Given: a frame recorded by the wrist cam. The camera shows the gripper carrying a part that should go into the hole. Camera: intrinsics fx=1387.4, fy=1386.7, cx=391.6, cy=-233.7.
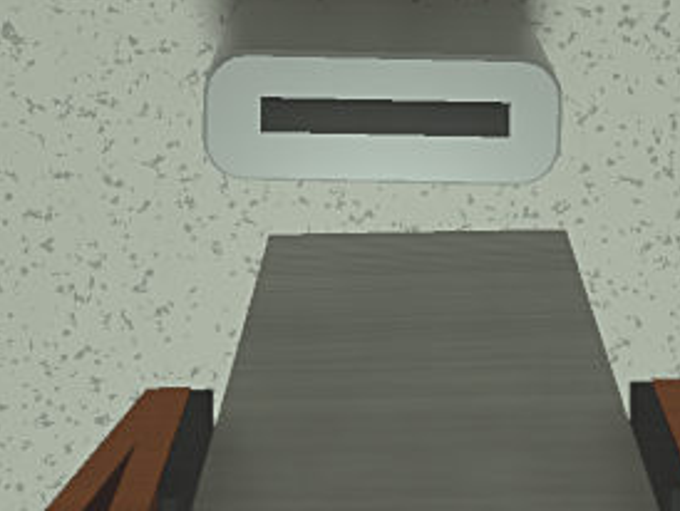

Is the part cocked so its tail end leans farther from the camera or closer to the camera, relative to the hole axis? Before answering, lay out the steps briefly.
If it were straight, the part would be seen about 23° from end-on
It's seen about 20° from end-on
Its tail end leans 23 - 20 = 3° closer to the camera, so its tip points farther from the camera
Answer: Closer

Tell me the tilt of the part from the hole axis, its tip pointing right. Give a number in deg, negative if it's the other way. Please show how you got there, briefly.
Tip at (417, 248)
50 mm back along its center line: (422, 469)
If it were straight, that would be at (443, 503)
The difference has a component of 18.5 px left
At about 12.2 px/mm, that's 18.5 / 12.2 = 1.5 mm
Its tail end leans asin(1.5 / 50) = 2° that way, so its tip points right
Answer: 2

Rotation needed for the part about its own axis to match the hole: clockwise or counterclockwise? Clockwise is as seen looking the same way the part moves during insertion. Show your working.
Across its tip, its midline runs from (269, 251) to (565, 245)
Matched to the hole, that would run from (269, 243) to (565, 253)
So it's rolled about 3° counterclockwise
Answer: Clockwise

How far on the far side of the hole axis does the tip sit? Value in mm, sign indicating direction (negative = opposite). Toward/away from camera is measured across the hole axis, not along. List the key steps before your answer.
Tip at (417, 248), hole at (385, 117)
Gap along the axis ≈ 36.5 mm
Pushed straight in, it lands at (406, 142)
Its miss has a component of 27.3 px farther from the camera
Scale that way ≈ 6.79 px/mm
Offset = 27.3 / 6.79 = 4.0 mm
Answer: 4.0
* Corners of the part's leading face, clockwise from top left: (269, 233), (565, 228), (566, 263), (270, 268)
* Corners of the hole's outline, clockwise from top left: (260, 96), (510, 102), (509, 137), (260, 132)
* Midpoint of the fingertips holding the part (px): (421, 434)
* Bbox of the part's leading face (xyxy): [269, 228, 566, 268]
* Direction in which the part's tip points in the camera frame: [0.01, -0.01, 1.00]
